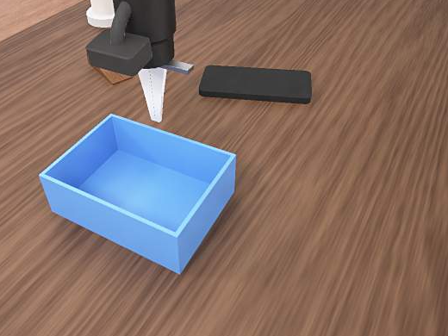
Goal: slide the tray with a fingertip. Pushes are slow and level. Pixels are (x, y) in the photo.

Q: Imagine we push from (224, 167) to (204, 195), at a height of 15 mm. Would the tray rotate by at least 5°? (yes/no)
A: yes

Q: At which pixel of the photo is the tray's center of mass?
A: (142, 189)

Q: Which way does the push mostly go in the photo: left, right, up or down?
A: down
